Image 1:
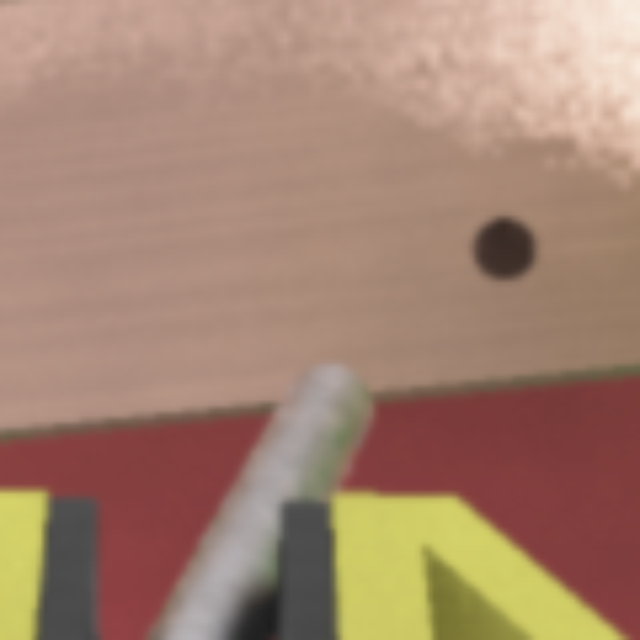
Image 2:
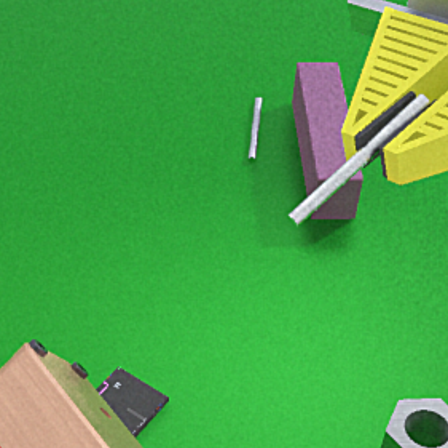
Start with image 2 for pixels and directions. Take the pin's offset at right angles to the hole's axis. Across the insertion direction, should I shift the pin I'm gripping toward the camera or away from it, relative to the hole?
I should shift it away from the camera.
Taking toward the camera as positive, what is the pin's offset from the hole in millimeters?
1 mm
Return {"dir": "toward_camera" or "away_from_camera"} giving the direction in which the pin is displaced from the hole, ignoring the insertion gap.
{"dir": "toward_camera"}
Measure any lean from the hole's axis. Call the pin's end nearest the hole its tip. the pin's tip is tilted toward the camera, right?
yes
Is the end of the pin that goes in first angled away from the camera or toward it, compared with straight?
toward
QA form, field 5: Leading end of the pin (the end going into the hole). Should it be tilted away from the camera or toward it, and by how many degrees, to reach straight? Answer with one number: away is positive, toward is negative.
6°
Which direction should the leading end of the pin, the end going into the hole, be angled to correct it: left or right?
right
